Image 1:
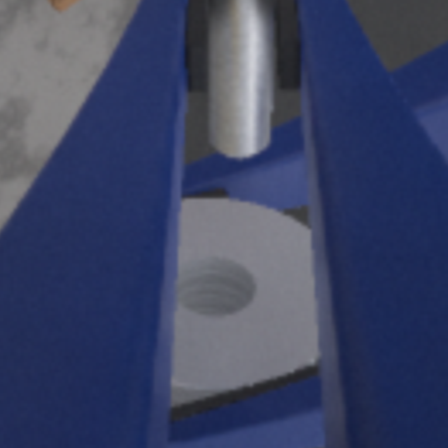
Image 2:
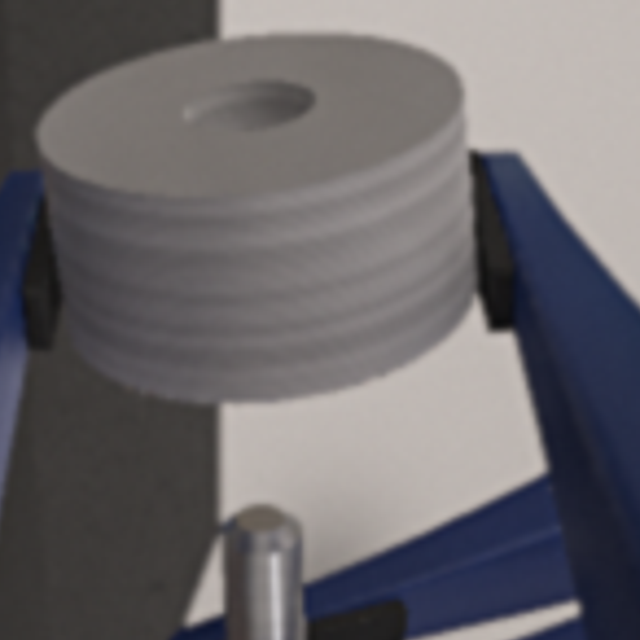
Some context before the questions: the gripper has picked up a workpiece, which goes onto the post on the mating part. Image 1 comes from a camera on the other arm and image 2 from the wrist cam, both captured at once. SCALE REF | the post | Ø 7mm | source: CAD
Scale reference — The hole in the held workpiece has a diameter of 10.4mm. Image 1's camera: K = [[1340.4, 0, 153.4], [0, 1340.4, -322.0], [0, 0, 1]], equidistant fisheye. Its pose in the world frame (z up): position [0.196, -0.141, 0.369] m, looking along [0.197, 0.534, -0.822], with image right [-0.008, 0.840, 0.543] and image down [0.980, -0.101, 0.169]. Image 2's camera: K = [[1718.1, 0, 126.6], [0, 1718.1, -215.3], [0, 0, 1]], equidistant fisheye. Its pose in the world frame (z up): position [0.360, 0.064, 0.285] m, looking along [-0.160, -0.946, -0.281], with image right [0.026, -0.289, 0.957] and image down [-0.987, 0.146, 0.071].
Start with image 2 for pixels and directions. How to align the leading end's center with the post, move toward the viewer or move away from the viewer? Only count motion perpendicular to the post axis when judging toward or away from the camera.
toward

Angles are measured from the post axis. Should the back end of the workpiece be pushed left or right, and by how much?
Right, 4°

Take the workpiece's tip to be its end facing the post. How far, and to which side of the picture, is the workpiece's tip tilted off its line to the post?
4° to the right

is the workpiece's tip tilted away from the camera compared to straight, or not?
no

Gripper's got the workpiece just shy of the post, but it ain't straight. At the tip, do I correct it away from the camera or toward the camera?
Away

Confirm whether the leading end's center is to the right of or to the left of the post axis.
right

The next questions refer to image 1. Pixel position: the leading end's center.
(213, 286)

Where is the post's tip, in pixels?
(239, 147)

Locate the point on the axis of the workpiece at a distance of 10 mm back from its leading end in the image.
(208, 338)

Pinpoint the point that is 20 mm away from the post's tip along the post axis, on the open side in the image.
(238, 272)

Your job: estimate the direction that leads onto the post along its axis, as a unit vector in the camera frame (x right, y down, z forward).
[-0.02, -0.96, -0.29]

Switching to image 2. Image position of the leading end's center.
(272, 298)

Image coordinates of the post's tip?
(261, 518)

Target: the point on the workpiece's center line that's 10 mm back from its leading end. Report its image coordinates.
(259, 189)

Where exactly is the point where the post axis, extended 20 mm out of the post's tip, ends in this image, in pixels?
(254, 319)

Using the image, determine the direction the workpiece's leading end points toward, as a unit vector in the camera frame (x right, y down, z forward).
[0.13, 0.98, 0.18]

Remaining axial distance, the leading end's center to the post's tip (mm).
19.7 mm

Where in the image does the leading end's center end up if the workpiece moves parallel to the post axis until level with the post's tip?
(277, 491)

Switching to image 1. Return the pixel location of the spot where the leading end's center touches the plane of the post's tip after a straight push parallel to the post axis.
(213, 162)

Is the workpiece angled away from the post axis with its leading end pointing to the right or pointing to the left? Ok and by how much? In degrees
3° right

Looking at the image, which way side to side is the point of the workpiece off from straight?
Right
